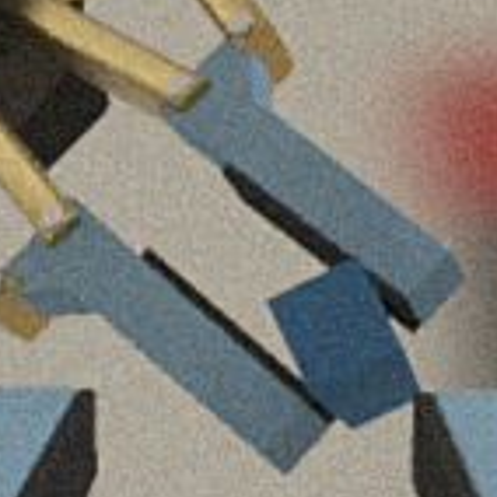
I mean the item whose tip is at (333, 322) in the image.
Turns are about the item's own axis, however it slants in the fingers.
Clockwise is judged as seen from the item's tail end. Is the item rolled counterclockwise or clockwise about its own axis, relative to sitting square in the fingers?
counterclockwise
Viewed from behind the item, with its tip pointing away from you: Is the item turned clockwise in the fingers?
no
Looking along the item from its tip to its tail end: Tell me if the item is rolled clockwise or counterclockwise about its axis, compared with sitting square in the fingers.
clockwise
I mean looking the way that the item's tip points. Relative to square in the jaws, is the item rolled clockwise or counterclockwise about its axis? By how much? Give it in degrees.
counterclockwise, 22.5°
